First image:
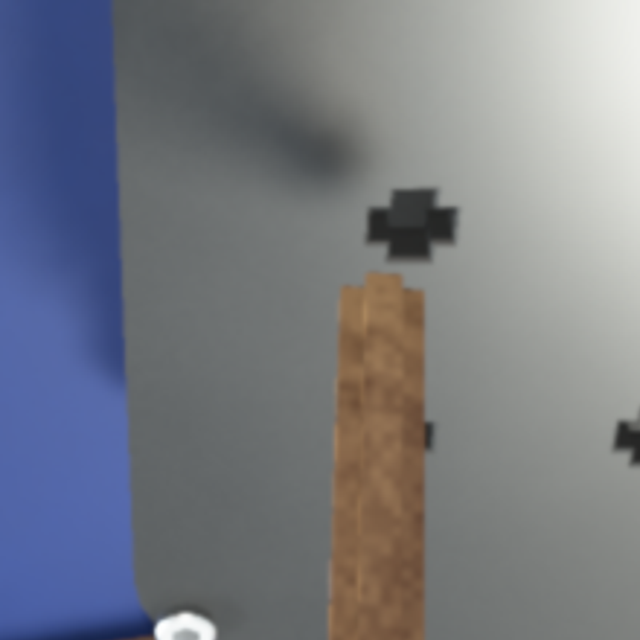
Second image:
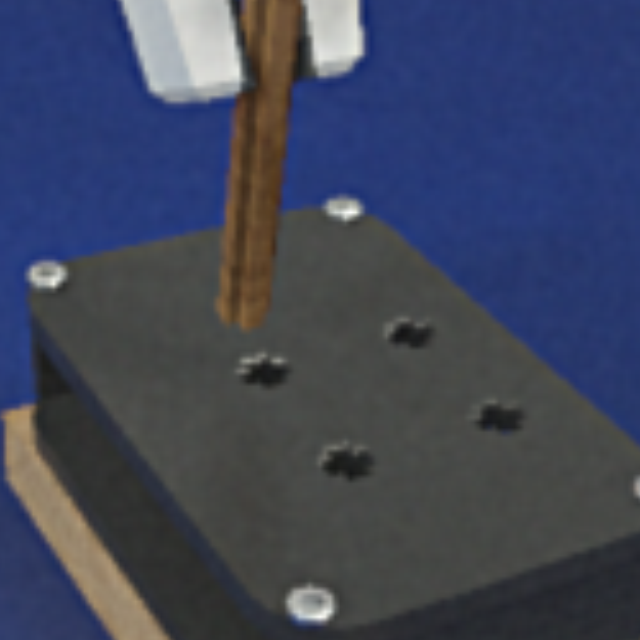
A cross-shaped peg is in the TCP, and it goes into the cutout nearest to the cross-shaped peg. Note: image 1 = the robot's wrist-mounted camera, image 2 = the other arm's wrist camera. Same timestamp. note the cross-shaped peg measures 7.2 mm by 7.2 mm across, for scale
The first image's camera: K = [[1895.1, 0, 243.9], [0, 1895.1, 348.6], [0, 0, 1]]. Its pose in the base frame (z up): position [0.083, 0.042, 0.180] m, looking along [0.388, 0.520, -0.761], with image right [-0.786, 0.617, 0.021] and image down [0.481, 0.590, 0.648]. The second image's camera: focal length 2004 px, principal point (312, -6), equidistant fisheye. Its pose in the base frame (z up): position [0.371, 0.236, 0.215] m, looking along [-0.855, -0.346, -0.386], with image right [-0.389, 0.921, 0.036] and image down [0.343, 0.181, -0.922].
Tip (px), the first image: (381, 295)
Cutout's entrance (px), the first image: (412, 226)
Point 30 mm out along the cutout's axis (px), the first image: (446, 455)
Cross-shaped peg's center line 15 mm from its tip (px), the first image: (379, 442)
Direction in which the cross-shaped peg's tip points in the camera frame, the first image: [0.05, -0.81, 0.58]
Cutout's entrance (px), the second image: (265, 371)
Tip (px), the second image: (243, 314)
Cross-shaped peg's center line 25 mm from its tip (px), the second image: (254, 194)
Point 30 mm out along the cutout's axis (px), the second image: (271, 202)
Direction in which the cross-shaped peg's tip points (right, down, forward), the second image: [-0.09, 0.79, 0.60]
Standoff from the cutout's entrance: 11.0 mm
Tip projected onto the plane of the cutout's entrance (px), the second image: (241, 374)
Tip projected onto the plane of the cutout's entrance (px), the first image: (372, 218)
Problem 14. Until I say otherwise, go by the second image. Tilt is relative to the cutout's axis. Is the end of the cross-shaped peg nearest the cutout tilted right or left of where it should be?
left
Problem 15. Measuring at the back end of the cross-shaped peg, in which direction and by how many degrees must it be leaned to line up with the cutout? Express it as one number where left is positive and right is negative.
+2.8°
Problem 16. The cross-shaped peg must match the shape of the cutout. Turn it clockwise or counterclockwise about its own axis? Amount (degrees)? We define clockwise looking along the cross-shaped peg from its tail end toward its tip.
0.0°
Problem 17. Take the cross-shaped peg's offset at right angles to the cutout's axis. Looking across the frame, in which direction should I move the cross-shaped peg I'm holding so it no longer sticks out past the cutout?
To the right.
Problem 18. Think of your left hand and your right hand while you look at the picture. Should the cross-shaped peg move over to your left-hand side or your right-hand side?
It should move over to the right-hand side.
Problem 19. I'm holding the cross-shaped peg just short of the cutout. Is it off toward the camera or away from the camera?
It's off toward the camera.
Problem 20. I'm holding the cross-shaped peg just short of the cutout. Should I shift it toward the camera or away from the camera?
I should shift it away from the camera.
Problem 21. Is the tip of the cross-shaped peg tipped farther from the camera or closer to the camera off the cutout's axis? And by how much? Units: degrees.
14.5° farther
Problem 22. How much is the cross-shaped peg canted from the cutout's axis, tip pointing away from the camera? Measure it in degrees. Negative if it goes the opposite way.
14.5
